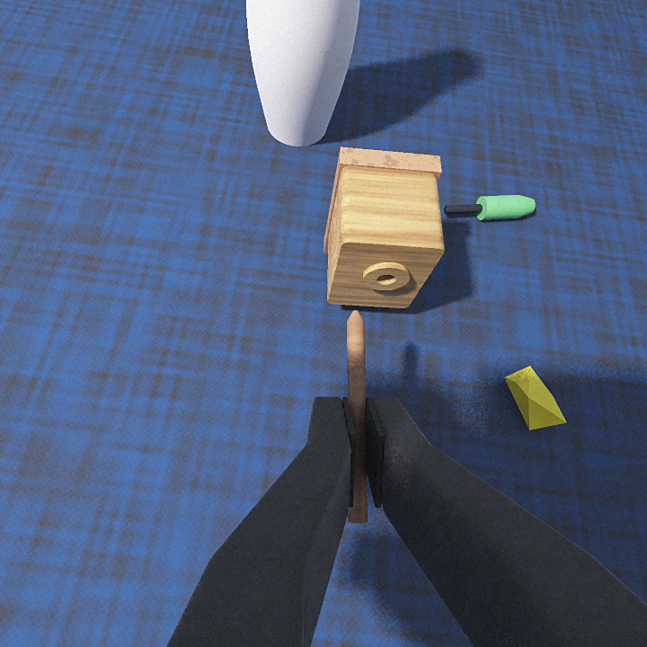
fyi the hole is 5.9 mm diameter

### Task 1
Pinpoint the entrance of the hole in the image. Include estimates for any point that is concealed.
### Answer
[386, 279]
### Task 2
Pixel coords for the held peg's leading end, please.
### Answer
[355, 311]
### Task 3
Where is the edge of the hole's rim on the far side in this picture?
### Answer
[386, 283]
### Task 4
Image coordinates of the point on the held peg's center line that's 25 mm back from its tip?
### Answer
[356, 399]
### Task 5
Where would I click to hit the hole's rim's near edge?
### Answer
[386, 275]
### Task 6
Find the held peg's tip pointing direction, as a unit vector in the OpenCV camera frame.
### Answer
[0.01, -0.98, 0.22]
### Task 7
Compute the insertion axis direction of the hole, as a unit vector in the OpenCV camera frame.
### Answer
[0.02, -0.92, 0.40]
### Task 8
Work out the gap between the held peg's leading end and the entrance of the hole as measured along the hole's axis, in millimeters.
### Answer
19.9
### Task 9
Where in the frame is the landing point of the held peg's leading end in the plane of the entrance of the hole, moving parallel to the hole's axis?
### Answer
[355, 251]
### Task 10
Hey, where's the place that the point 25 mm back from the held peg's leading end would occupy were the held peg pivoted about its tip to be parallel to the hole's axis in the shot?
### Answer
[356, 397]
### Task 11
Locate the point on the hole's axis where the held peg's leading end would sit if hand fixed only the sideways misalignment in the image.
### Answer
[388, 333]
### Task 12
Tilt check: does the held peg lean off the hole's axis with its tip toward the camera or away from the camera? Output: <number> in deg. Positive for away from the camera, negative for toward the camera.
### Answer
-11
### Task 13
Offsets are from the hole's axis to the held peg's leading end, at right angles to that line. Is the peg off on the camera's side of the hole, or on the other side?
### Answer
the camera's side
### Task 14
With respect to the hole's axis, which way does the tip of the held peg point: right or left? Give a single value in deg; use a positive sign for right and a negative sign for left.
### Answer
1
